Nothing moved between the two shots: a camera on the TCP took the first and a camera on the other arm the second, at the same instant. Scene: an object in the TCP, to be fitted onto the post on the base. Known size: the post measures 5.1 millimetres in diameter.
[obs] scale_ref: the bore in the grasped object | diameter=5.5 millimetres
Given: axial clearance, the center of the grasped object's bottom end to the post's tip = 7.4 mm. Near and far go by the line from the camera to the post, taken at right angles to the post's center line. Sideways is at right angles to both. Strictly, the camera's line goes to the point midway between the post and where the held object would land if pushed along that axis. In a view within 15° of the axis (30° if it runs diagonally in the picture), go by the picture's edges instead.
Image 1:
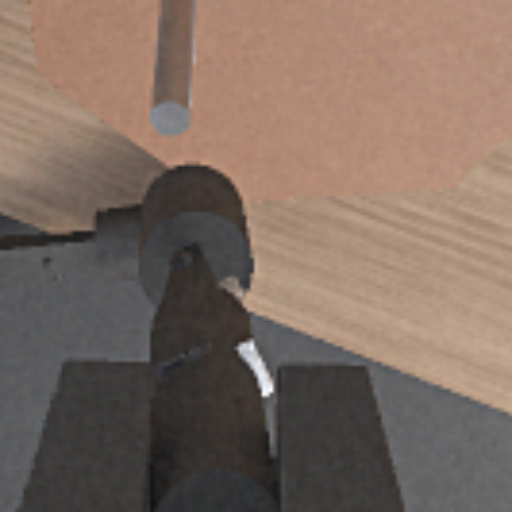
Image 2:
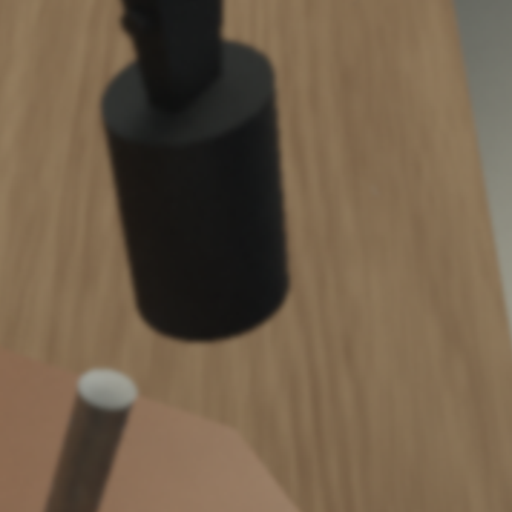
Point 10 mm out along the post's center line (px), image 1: (167, 164)
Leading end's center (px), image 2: (211, 292)
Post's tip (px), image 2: (107, 388)

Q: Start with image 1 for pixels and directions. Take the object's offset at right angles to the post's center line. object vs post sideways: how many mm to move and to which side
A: 3.3 mm, left

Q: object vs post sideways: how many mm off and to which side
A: 3.3 mm, right
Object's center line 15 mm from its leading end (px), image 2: (194, 159)
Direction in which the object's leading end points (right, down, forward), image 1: [-0.05, -0.07, 1.00]

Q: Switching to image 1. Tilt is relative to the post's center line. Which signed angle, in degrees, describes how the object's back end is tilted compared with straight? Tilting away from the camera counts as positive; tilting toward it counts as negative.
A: -20°

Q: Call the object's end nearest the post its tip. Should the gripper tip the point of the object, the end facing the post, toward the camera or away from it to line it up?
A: Toward the camera
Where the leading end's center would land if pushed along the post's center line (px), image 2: (189, 355)

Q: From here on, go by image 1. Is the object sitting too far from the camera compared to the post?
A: Yes

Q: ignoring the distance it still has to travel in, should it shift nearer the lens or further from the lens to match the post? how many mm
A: nearer the lens, 8.9 mm

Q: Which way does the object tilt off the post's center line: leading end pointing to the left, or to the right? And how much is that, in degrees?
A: 2° left

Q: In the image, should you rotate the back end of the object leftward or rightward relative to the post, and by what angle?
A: Leftward, 2°
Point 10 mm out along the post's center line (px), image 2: (133, 303)
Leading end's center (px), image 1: (192, 214)
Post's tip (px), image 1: (170, 119)
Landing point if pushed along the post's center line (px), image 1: (193, 179)
